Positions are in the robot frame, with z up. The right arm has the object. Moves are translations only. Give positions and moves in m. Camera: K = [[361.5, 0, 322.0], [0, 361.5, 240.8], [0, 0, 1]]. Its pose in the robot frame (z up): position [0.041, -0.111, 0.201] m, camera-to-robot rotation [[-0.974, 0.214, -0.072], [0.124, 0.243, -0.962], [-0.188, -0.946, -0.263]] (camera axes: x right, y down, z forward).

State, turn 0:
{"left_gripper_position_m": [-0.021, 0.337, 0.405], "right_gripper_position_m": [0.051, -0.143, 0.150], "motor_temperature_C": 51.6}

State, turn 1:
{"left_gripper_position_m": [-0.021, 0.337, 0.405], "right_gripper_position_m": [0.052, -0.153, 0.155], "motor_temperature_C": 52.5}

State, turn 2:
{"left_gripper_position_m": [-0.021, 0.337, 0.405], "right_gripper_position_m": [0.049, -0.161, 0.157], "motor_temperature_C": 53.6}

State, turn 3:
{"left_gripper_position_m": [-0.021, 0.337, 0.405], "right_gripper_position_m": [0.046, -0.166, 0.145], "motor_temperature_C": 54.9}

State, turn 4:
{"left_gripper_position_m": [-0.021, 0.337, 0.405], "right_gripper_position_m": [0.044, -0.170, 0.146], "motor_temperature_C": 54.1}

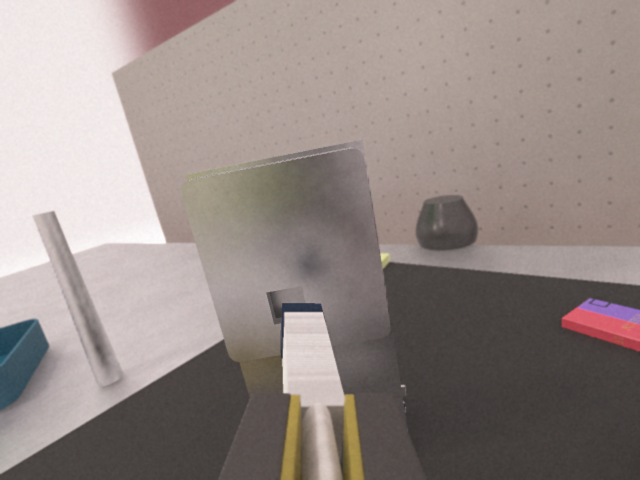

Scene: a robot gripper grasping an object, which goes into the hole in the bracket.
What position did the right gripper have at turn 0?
[0.051, -0.143, 0.150]

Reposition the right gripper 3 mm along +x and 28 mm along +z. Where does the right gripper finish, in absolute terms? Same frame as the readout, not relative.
[0.047, -0.170, 0.174]
